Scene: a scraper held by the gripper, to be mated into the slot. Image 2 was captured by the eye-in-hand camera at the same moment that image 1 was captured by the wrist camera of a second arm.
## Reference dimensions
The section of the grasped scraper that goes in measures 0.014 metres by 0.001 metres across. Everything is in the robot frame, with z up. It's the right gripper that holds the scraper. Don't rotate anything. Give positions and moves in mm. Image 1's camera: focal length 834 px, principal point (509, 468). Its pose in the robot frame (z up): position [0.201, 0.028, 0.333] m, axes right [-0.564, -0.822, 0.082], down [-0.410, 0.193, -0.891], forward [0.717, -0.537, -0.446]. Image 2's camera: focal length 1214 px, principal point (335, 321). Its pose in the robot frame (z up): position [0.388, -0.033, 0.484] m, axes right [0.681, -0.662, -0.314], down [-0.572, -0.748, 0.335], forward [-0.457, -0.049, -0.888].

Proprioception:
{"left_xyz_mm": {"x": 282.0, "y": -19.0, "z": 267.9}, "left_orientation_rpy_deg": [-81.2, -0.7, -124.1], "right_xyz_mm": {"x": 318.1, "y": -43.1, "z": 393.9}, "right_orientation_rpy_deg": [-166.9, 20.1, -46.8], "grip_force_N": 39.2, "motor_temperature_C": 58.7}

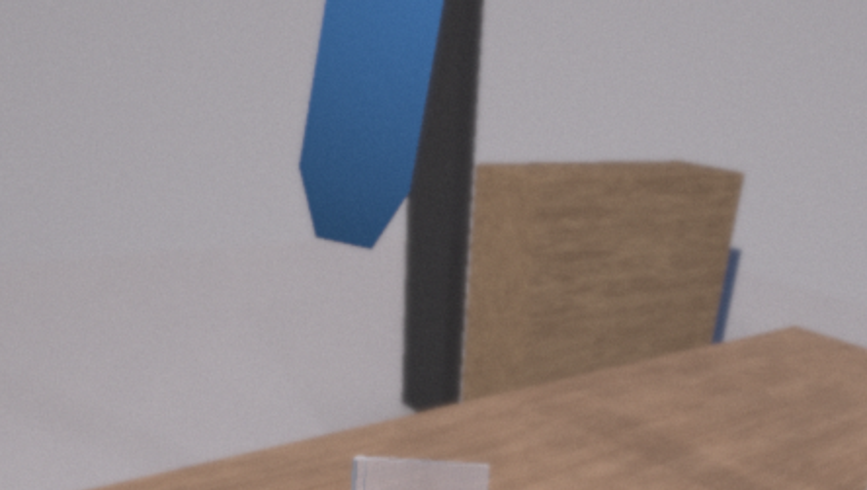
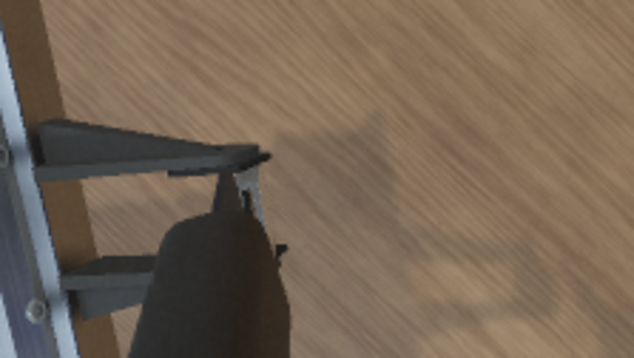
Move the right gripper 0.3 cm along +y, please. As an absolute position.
{"x": 318.1, "y": -40.1, "z": 393.9}
